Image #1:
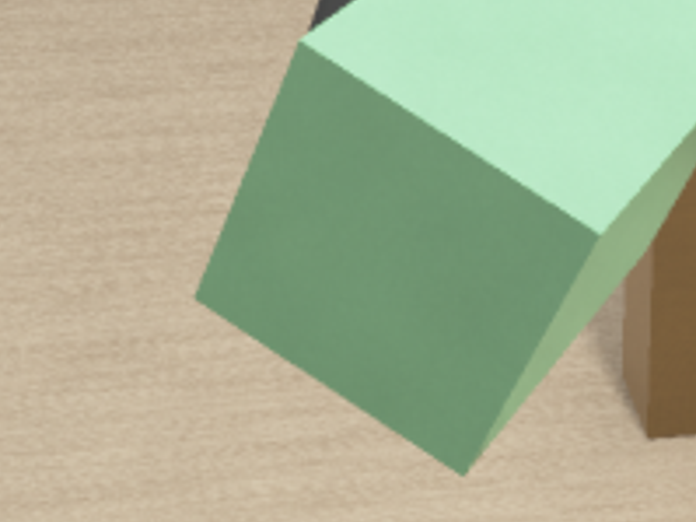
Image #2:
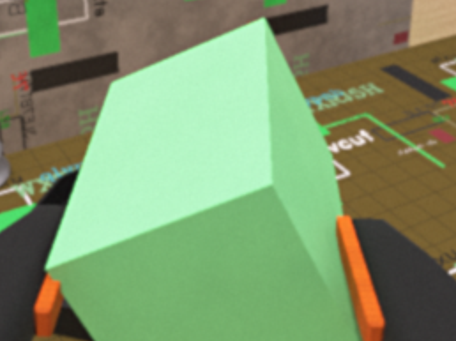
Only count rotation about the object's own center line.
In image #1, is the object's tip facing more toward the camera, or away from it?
Toward
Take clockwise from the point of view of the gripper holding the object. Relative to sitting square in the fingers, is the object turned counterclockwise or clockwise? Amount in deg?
Counterclockwise, 28°
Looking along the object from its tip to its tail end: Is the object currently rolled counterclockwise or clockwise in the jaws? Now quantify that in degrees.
Clockwise, 28°
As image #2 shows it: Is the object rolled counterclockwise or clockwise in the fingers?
Counterclockwise
